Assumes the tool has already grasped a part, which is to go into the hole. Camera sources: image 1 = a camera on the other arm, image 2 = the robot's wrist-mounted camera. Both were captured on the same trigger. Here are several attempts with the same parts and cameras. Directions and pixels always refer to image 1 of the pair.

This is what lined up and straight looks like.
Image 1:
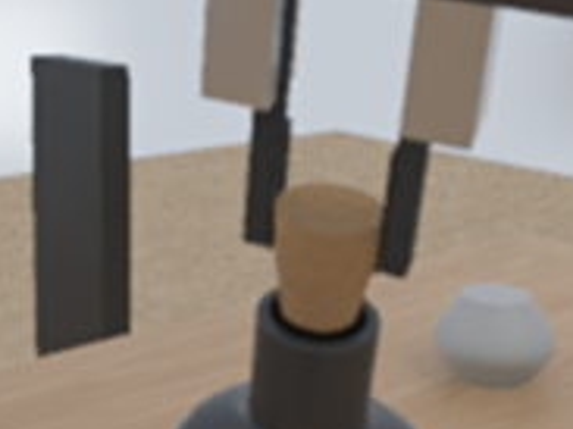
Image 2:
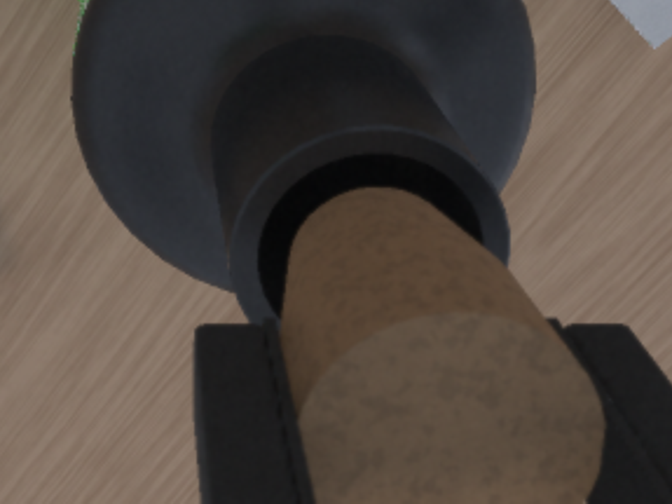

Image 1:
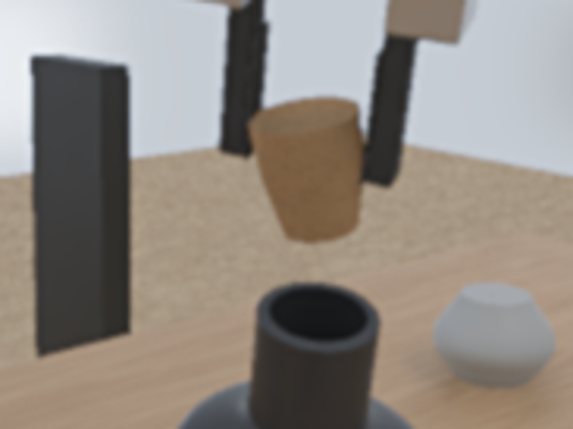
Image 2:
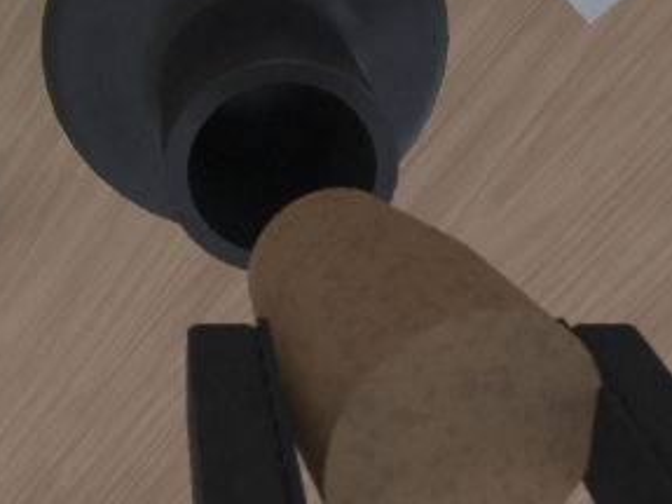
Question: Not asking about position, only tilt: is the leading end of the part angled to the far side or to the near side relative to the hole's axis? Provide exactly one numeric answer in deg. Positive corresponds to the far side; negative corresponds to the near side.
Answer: -4
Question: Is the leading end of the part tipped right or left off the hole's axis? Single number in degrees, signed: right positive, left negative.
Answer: 13
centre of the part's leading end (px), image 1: [321, 226]
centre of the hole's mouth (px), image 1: [318, 313]
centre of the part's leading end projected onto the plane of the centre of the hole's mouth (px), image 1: [311, 314]

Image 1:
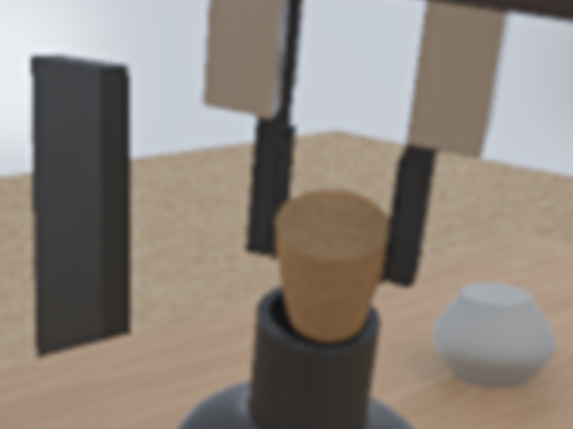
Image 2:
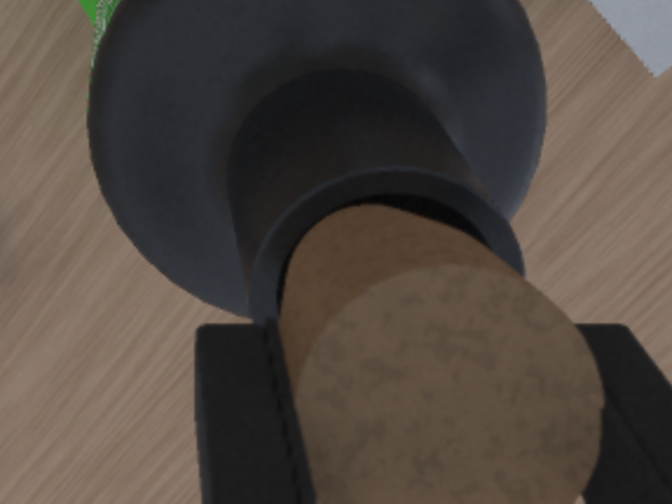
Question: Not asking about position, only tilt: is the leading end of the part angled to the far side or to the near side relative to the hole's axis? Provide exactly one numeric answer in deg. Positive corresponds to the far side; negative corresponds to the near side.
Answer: 11
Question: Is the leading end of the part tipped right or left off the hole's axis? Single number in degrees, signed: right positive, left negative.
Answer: 3
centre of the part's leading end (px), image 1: [327, 313]
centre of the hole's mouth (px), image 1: [318, 313]
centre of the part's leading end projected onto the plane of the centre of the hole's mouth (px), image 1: [326, 320]
